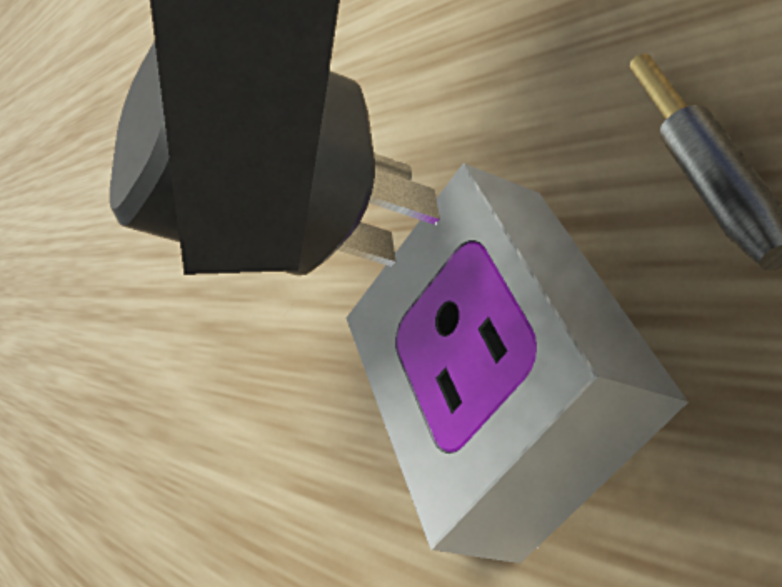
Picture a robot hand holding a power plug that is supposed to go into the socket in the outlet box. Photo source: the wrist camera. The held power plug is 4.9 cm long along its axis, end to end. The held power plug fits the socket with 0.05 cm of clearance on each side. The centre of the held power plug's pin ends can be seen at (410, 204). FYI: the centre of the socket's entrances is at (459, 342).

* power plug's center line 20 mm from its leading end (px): (307, 170)
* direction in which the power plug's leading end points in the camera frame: [0.88, 0.30, 0.36]
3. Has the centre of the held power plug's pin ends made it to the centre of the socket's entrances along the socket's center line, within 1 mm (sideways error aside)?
no
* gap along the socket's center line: 16.4 mm
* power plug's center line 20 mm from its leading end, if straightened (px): (312, 169)
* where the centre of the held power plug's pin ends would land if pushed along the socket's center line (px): (483, 230)
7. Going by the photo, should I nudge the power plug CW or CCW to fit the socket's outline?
Nudge it 15° CCW.
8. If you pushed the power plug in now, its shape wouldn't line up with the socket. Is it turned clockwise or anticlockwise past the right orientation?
It's turned clockwise past it.
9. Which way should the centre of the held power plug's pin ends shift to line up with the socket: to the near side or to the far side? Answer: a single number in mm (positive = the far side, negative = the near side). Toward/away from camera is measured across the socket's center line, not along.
-2.3
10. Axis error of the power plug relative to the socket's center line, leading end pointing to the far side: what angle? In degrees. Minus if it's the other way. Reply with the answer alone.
-5
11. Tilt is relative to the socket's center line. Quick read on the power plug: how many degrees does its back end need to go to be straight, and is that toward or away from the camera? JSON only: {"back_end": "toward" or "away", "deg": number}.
{"back_end": "toward", "deg": 5}
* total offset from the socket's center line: 20.0 mm
